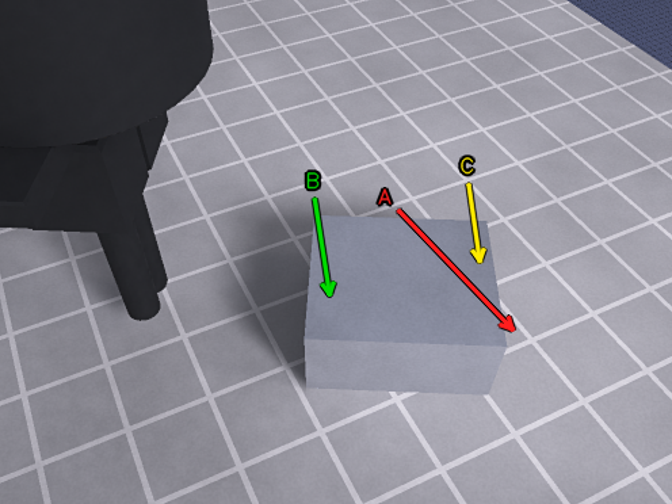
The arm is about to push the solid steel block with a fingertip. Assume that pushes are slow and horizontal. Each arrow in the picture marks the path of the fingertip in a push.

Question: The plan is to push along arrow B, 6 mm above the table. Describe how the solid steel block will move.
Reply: It slides, and turns counterclockwise by about 30° (seen from above).

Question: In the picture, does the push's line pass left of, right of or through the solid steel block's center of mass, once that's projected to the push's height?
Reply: Left of it

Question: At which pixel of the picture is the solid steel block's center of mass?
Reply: (398, 302)

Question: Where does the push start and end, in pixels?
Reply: From (314, 199) to (329, 294)
